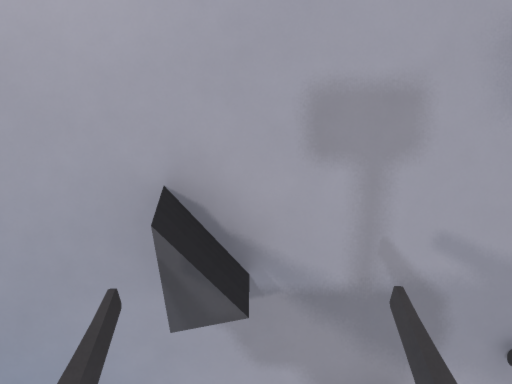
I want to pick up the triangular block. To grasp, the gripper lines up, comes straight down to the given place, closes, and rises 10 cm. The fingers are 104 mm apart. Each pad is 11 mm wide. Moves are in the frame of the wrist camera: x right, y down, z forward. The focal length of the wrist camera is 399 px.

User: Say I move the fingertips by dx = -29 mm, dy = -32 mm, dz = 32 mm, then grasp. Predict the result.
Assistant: It's held firmly, and lifts cleanly.
